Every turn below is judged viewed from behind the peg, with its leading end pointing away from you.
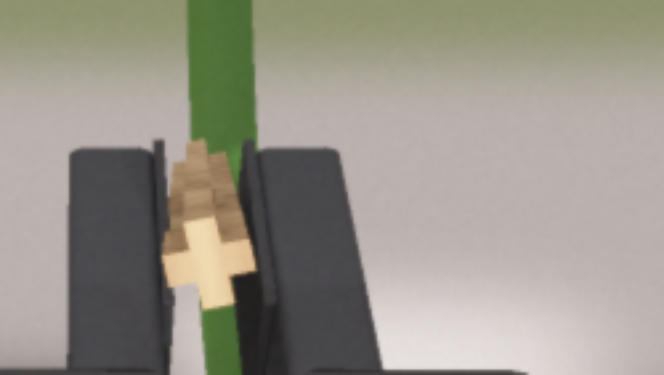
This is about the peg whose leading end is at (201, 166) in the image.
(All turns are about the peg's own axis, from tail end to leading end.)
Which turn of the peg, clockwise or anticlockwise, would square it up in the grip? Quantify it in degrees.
Clockwise, 12 deg
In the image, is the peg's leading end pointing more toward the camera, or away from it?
Away
